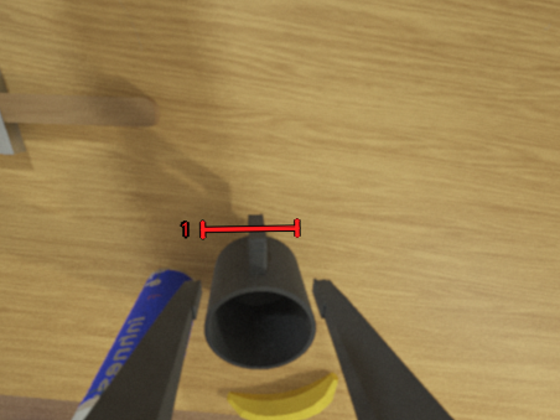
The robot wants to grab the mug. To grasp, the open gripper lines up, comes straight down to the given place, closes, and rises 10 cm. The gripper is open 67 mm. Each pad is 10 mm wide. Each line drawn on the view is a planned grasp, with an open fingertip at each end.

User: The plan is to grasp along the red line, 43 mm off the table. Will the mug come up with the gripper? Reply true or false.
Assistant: true
